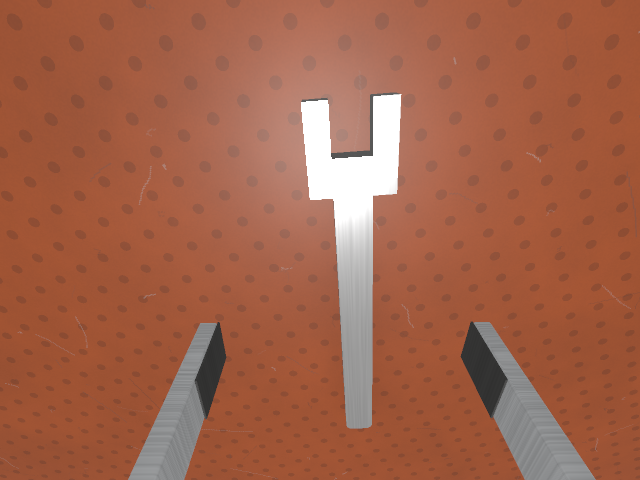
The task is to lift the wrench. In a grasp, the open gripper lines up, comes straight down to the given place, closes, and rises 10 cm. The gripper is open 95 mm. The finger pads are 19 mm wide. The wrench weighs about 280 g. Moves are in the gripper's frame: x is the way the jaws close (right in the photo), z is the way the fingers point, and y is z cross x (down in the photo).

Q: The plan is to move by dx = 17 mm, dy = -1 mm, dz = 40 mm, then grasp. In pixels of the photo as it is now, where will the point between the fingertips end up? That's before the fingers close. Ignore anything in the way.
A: (373, 279)

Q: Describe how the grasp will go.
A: It's held firmly, and lifts cleanly.

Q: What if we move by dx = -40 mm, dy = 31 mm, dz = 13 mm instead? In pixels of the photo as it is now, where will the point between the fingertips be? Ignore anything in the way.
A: (255, 367)

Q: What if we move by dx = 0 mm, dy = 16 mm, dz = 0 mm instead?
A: (343, 367)
